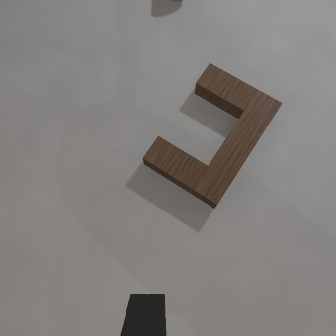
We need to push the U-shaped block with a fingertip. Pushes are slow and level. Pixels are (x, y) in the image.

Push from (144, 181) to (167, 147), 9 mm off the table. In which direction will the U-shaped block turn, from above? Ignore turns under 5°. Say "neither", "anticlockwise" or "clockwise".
clockwise
